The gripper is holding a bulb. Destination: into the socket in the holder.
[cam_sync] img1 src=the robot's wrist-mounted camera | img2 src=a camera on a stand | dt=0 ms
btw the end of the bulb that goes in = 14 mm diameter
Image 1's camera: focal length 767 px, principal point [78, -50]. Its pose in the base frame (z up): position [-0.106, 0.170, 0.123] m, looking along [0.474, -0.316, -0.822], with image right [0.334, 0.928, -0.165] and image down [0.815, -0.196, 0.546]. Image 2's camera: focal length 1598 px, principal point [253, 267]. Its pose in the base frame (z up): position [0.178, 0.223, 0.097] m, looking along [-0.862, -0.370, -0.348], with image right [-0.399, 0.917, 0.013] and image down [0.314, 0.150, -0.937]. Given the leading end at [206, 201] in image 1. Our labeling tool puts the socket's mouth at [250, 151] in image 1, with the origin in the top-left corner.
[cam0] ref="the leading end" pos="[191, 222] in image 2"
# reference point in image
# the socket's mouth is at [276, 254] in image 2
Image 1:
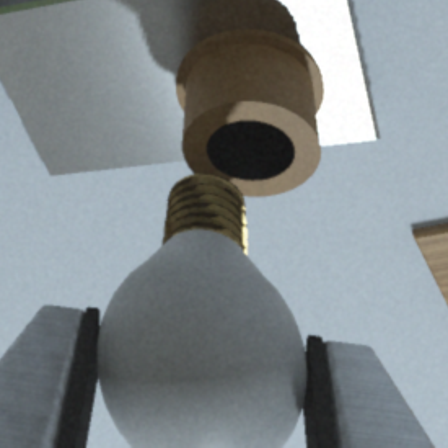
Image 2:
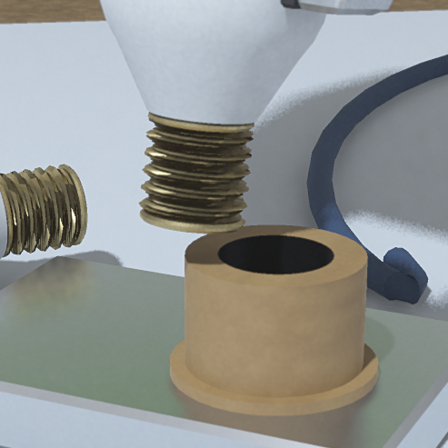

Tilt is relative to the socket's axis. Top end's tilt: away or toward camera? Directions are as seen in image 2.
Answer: away
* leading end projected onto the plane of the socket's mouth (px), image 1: [206, 180]
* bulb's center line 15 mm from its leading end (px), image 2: [202, 106]
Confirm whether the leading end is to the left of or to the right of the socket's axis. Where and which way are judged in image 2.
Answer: left
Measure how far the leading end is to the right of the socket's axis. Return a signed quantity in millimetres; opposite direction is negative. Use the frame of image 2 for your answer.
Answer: -11.0
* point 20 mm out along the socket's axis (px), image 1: [252, 250]
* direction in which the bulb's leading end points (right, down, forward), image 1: [0.18, -0.41, 0.89]
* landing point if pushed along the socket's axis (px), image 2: [191, 257]
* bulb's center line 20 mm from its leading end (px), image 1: [202, 293]
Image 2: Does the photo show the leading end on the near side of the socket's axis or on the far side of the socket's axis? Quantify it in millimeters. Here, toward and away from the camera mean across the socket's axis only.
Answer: 1.8 mm to the near side
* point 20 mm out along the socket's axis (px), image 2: [278, 105]
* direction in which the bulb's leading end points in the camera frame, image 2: [-0.10, 0.97, 0.23]
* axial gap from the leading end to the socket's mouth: 4.9 mm
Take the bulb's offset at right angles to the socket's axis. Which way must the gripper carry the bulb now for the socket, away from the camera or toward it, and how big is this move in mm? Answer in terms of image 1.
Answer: Toward the camera, 8.1 mm.
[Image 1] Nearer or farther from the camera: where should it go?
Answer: nearer
